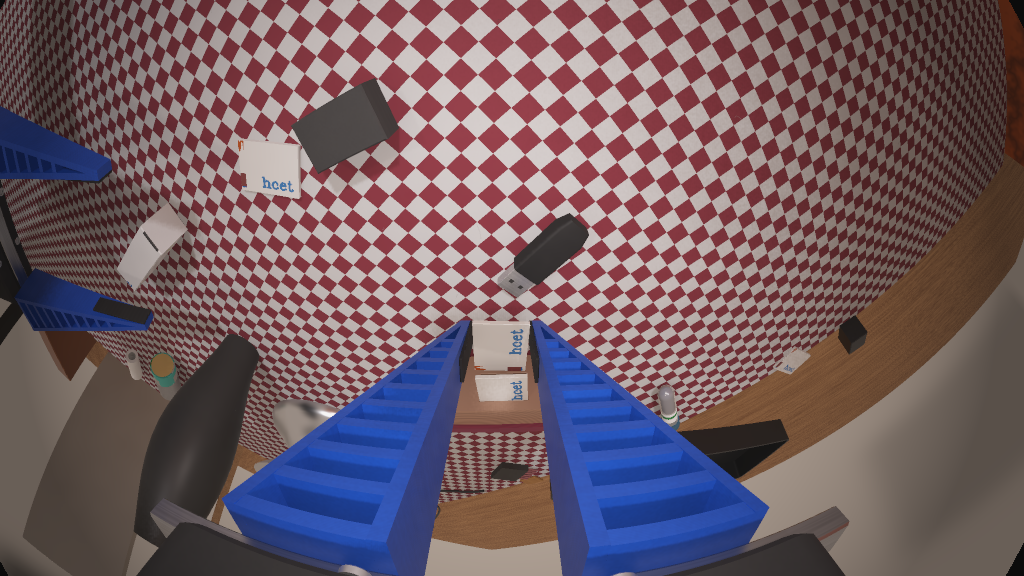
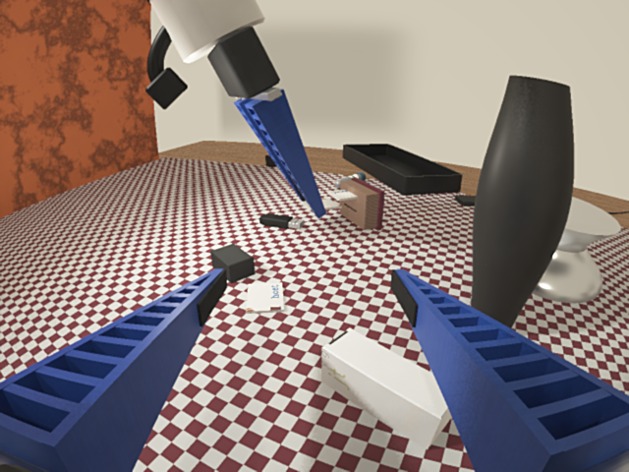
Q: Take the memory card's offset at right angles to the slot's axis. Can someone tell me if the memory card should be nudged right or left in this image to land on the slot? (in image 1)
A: It should be nudged right.
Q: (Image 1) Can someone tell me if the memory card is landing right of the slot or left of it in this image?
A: It's landing left of it.
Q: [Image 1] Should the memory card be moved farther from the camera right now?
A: Yes
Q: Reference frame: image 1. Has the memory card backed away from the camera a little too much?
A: No
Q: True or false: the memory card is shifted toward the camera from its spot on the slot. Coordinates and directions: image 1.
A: True
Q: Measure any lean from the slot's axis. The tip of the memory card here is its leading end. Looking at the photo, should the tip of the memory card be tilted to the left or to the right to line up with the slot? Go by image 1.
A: To the right.
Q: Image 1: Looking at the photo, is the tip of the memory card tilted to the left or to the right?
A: To the left.
